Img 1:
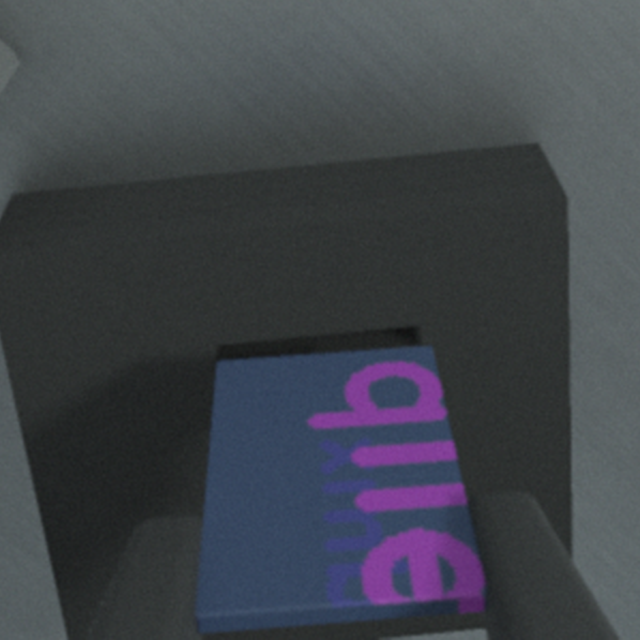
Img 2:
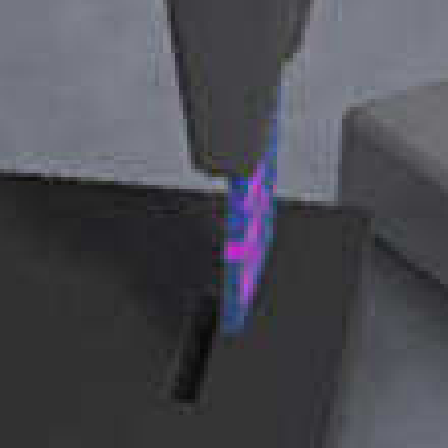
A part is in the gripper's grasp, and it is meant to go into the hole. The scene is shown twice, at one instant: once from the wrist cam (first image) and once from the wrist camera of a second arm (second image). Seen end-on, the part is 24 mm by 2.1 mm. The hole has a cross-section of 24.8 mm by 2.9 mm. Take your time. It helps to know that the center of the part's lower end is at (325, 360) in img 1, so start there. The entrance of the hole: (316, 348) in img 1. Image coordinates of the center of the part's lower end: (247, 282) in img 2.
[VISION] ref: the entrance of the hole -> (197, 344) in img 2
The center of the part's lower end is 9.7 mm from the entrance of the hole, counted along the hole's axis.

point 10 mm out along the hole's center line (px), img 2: (200, 270)
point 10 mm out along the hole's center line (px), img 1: (319, 405)
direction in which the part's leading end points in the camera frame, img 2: [-0.03, 0.81, 0.59]

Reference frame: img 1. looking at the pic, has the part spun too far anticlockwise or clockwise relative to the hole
clockwise

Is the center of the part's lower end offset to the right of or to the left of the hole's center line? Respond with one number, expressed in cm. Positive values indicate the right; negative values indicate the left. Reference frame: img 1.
+0.09

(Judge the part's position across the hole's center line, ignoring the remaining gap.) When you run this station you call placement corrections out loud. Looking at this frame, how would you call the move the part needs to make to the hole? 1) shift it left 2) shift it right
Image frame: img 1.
1
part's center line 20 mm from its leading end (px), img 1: (334, 500)
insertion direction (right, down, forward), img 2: [-0.03, 0.81, 0.59]
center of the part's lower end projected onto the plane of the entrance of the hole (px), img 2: (243, 354)
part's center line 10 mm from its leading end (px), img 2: (251, 206)

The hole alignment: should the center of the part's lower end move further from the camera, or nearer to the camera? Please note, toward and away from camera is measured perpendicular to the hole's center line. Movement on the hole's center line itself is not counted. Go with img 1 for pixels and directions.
further
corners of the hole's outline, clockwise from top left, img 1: (214, 348), (416, 328), (417, 348), (217, 368)
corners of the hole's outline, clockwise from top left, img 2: (199, 291), (223, 293), (193, 401), (168, 398)
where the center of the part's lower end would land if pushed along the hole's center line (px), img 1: (321, 307)
